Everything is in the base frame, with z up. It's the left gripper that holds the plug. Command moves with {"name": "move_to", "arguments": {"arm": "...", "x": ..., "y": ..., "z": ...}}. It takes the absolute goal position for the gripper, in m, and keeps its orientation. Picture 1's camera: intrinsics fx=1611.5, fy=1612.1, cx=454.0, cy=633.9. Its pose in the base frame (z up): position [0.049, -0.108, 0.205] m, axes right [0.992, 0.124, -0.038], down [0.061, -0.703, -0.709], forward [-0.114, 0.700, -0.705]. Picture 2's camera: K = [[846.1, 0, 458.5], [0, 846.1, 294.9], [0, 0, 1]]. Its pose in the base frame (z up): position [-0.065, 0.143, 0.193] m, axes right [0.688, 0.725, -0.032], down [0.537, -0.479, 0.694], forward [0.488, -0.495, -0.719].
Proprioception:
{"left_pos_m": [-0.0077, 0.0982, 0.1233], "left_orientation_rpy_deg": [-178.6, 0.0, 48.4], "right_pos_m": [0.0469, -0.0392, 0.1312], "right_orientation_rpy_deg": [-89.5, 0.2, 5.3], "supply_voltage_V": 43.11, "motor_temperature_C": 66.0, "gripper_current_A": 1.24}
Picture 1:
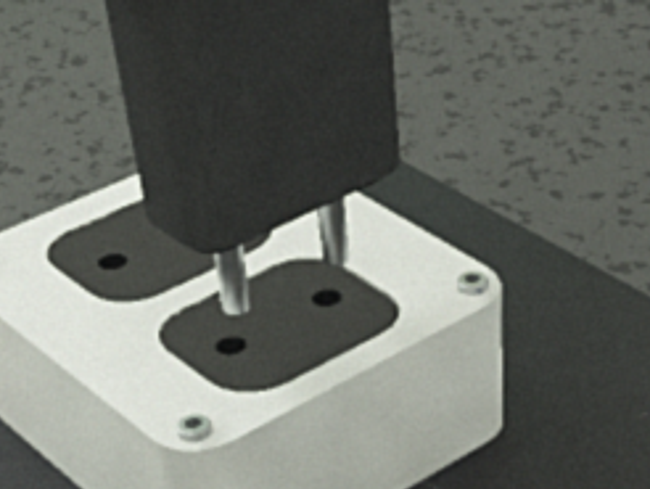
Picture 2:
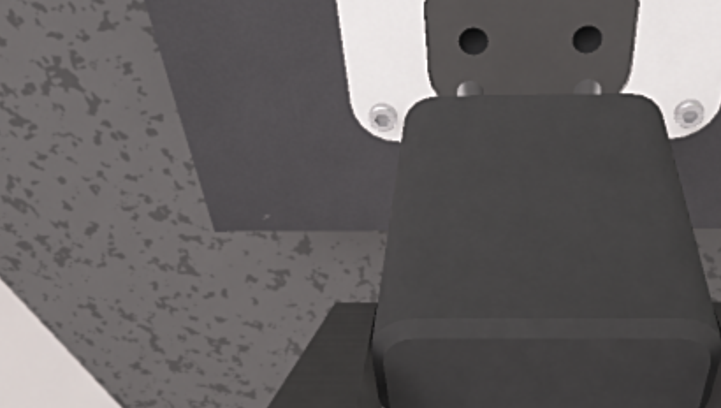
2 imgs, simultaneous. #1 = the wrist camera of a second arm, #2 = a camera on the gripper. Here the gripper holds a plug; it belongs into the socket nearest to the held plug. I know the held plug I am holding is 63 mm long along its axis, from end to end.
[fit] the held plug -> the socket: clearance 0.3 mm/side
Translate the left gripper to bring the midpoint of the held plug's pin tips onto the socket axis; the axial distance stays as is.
{"name": "move_to", "arguments": {"arm": "left", "x": -0.0106, "y": 0.1013, "z": 0.1233}}
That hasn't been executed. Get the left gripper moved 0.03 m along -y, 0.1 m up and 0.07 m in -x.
{"name": "move_to", "arguments": {"arm": "left", "x": -0.0777, "y": 0.0682, "z": 0.2233}}
